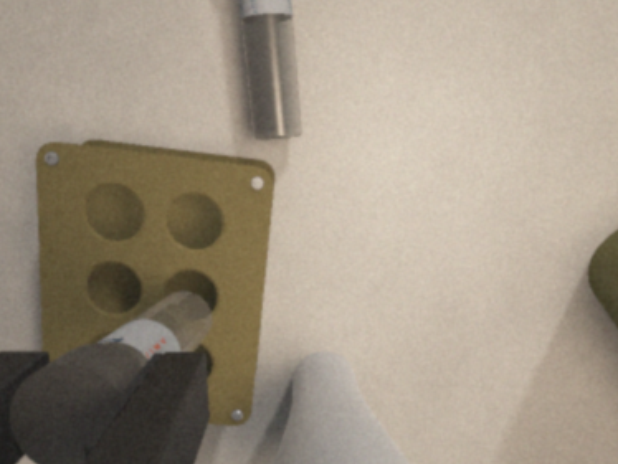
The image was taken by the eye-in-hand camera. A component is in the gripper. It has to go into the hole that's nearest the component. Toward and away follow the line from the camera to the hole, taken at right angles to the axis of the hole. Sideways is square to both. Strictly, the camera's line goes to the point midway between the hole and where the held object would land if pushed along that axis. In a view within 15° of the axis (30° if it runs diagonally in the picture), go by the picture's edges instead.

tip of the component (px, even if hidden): [185, 317]
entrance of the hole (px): [190, 296]
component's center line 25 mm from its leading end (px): [164, 337]
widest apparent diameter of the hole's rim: 54 px
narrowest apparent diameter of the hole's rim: 49 px
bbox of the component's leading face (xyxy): [161, 293, 210, 341]
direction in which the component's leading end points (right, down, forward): [0.00, -0.19, 0.98]
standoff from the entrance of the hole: 13 mm
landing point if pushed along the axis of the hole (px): [192, 305]
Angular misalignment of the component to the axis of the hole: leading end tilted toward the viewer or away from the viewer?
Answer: away
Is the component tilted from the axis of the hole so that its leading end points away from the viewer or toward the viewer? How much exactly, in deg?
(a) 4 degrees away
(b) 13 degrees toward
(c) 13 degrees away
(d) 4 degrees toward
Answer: a
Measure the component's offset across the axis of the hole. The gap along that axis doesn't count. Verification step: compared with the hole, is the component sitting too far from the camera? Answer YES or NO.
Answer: YES
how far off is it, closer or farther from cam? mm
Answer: farther, 3 mm
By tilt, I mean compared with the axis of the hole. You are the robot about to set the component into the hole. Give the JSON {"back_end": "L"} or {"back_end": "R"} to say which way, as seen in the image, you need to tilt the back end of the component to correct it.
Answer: {"back_end": "R"}
